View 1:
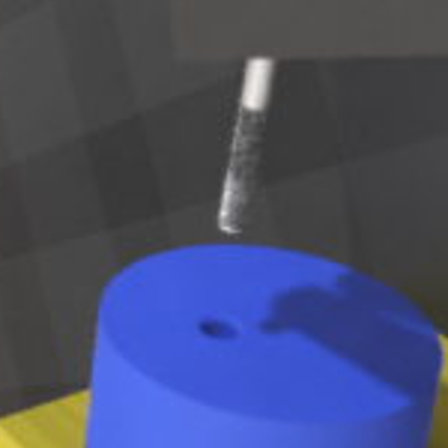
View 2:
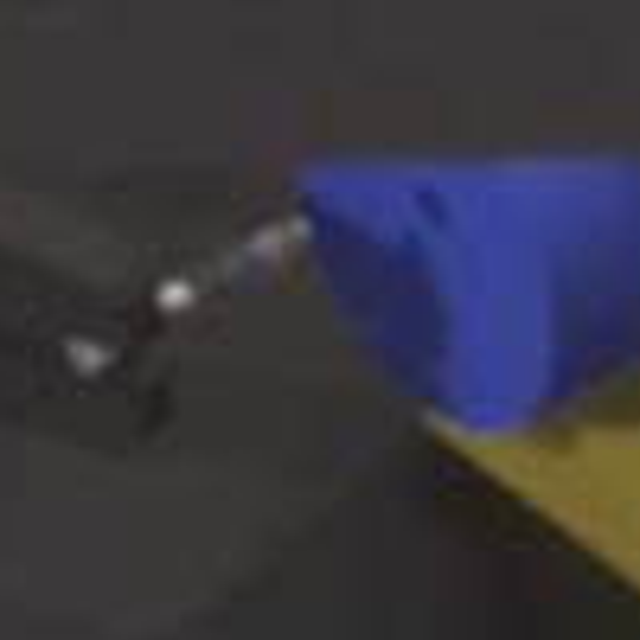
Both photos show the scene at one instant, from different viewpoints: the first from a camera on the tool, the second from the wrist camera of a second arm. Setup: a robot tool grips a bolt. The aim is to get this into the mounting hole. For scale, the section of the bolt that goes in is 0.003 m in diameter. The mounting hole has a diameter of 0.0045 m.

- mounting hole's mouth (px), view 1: (220,327)
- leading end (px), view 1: (231,226)
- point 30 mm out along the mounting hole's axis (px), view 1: (257,75)
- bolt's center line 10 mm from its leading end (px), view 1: (247,138)
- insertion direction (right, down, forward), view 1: [-0.12, 0.94, 0.31]
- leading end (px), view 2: (300,233)
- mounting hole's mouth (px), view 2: (429,212)
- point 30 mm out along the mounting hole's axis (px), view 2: (176,334)
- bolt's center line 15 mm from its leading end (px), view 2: (171,303)
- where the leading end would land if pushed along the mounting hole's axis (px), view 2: (414,179)
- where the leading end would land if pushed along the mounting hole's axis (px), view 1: (214,342)
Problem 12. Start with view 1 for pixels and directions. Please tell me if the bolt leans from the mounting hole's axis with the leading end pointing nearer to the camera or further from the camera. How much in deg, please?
2° nearer
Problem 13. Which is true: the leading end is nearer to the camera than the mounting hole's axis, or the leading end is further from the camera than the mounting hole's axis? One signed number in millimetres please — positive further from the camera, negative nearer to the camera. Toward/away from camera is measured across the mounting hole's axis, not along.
-3
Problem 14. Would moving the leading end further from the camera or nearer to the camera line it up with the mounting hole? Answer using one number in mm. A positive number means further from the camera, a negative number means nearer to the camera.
3
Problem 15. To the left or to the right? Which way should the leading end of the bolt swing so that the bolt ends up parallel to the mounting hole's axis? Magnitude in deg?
2° right
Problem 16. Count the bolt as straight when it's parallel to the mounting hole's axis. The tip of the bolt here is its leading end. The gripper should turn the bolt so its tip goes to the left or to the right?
So the tip goes to the right.
